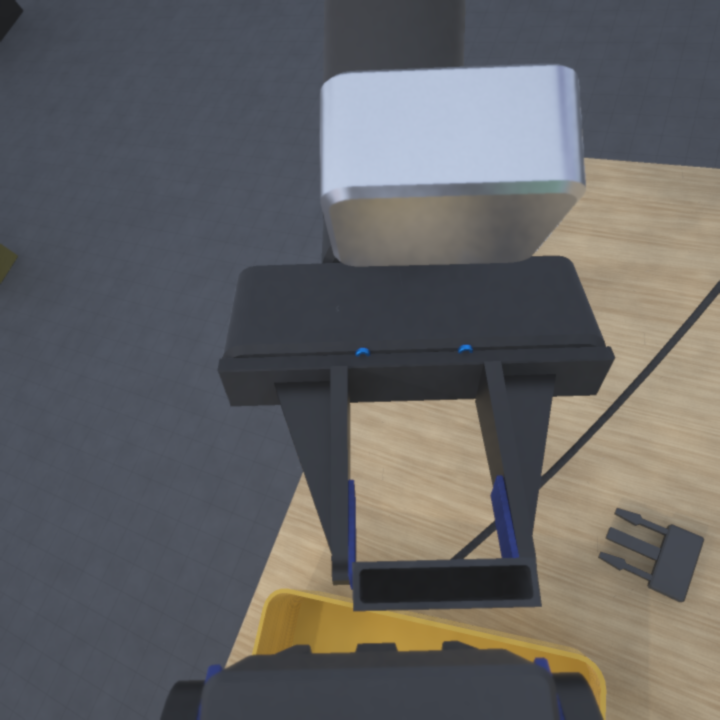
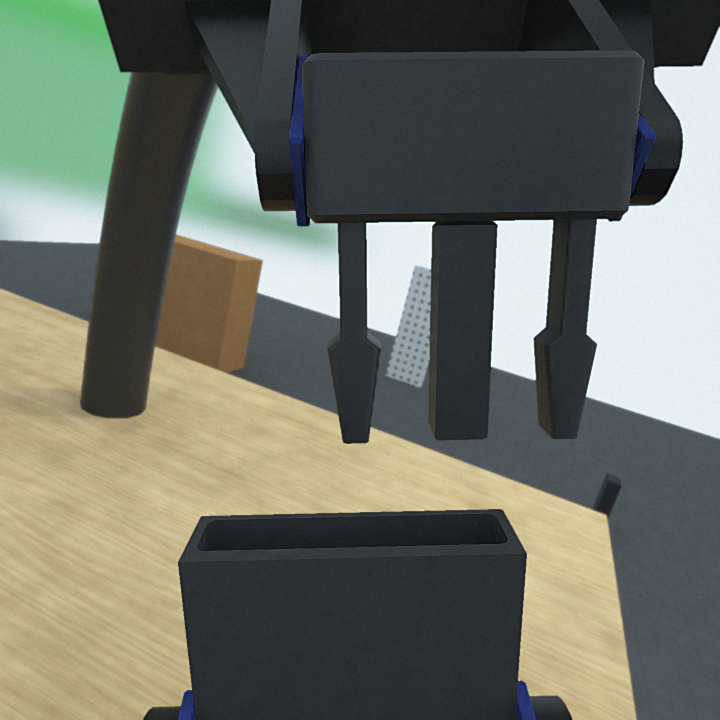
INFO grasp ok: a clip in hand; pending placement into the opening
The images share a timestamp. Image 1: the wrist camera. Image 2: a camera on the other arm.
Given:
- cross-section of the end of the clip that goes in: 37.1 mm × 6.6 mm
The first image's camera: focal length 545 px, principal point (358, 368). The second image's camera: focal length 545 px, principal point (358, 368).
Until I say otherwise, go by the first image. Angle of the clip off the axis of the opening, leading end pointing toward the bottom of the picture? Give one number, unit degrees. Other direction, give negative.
0

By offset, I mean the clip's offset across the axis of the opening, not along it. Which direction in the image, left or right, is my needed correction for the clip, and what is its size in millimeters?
Right, 15.2 mm

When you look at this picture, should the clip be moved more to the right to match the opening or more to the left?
right

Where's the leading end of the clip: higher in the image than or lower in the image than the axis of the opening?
Lower

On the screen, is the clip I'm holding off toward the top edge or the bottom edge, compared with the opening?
bottom

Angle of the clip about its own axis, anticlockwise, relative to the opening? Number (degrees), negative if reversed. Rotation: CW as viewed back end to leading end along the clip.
0
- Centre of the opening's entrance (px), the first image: (445, 584)
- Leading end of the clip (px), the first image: (376, 661)
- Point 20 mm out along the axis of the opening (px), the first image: (458, 583)
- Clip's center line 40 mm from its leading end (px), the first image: (378, 701)
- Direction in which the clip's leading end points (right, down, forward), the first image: [0.03, 0.37, 0.93]
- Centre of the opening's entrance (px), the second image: (352, 531)
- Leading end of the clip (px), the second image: (456, 432)
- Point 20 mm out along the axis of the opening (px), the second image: (349, 377)
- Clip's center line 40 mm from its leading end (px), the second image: (466, 140)
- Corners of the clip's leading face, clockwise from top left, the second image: (342, 427), (561, 422), (578, 438), (342, 443)
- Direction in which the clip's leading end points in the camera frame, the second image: [0.01, 0.97, 0.25]
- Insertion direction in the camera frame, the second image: [0.01, 0.97, 0.25]
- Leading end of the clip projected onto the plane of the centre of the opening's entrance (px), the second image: (455, 479)
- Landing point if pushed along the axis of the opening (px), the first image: (376, 656)
